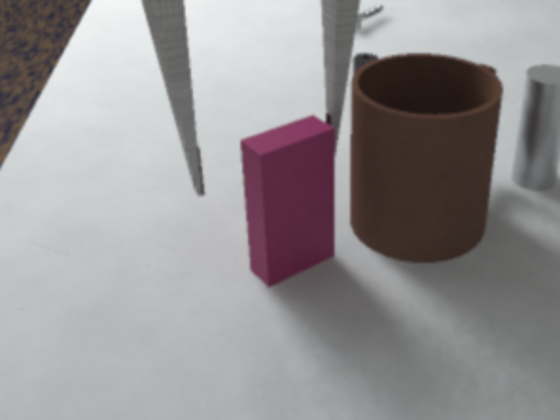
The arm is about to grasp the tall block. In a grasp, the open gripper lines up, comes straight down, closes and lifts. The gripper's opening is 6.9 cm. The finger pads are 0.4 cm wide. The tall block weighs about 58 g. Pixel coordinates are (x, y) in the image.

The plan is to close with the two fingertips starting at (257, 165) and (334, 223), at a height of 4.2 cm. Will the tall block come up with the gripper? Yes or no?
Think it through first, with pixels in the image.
Way in: clear.
The fingers overlap it by 3.9 cm from their tips.
Width at the pads: 1.9 cm
Once gripped, the pads press on it head-on.
Weight: about 58 g
Center of mass: (290, 202), 0.5 cm horizontally from the middle of where it's gripped
The pads can hold that.
Answer: Yes
